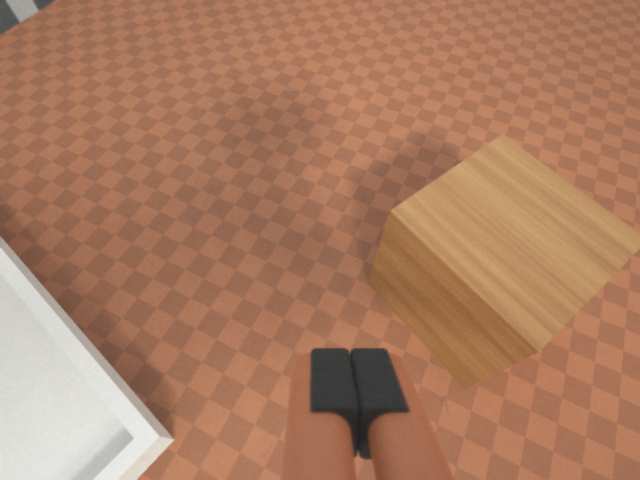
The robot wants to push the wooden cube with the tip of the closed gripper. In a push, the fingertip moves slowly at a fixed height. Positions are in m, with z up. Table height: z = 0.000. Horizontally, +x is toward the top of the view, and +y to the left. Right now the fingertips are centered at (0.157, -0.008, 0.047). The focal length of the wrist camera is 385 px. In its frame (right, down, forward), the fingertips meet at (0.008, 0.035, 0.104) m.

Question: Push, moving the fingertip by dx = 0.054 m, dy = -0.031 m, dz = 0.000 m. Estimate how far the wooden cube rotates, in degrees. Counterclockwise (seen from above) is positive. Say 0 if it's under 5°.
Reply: -32

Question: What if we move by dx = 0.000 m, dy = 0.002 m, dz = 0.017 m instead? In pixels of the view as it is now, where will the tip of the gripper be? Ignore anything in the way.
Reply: (344, 353)

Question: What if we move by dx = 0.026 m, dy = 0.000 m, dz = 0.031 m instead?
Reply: (355, 227)
